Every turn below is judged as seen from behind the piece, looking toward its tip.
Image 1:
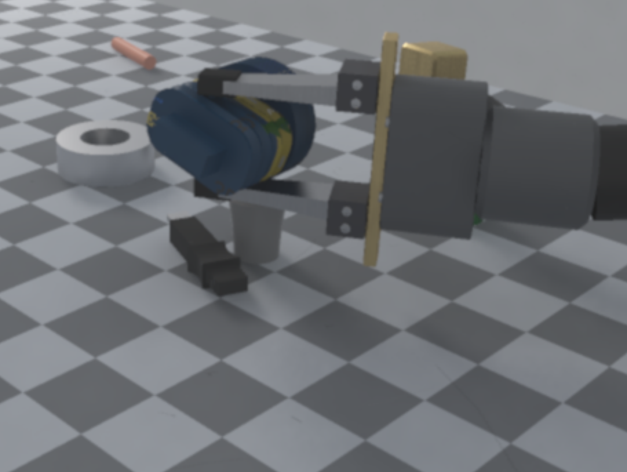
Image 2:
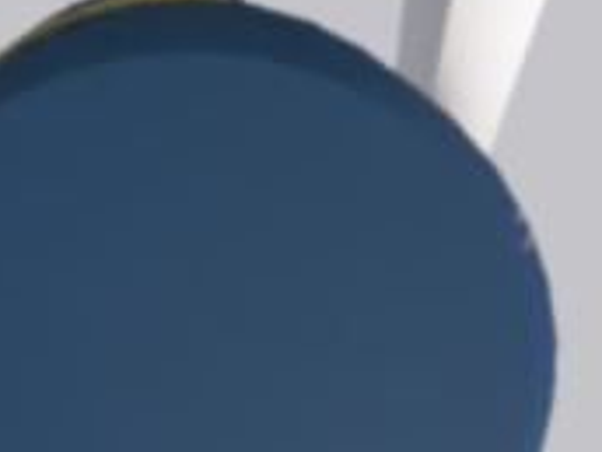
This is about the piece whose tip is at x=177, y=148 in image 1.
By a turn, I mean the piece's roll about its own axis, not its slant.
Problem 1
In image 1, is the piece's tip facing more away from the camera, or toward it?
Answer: toward
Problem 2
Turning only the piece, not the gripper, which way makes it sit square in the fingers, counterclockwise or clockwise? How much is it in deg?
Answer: clockwise, 19.3°
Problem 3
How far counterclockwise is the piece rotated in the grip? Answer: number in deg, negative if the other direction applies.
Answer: 19.3
